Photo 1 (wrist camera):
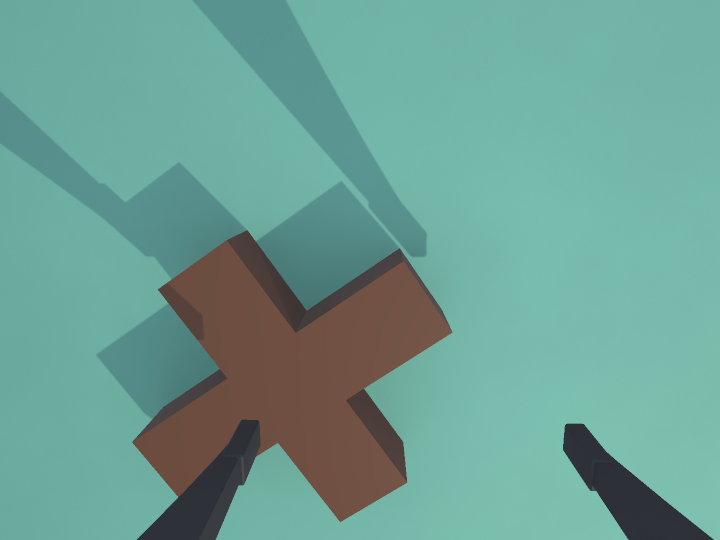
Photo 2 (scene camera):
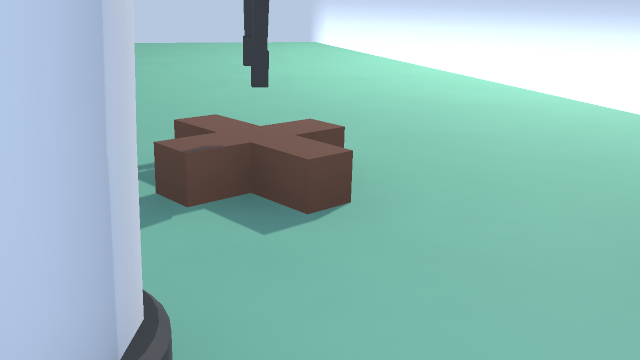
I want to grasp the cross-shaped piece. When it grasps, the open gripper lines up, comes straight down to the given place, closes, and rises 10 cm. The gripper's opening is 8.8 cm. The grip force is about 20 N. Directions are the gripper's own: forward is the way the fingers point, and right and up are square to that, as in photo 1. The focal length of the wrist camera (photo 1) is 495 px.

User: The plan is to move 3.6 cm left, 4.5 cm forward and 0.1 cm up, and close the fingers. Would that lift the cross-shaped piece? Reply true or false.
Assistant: true

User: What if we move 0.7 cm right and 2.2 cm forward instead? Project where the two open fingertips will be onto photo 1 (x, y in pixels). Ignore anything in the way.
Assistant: (294, 399) and (559, 402)

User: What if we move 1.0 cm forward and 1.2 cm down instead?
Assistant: (269, 450) and (548, 454)

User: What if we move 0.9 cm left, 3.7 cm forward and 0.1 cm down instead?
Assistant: (259, 381) and (499, 383)

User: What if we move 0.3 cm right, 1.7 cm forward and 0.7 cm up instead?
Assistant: (280, 385) and (554, 387)

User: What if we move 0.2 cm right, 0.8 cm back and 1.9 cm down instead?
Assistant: (263, 508) and (576, 513)

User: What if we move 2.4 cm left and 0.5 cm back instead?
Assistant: (173, 441) and (484, 445)
